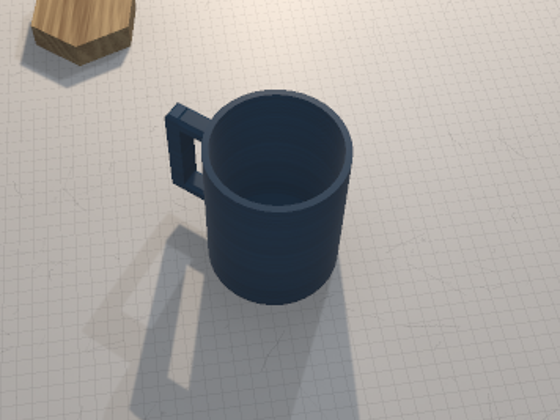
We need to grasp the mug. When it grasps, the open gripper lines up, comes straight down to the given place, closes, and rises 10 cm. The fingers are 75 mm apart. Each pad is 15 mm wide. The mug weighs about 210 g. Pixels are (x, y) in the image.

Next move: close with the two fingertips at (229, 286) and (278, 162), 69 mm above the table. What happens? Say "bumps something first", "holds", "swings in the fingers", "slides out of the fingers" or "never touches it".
holds
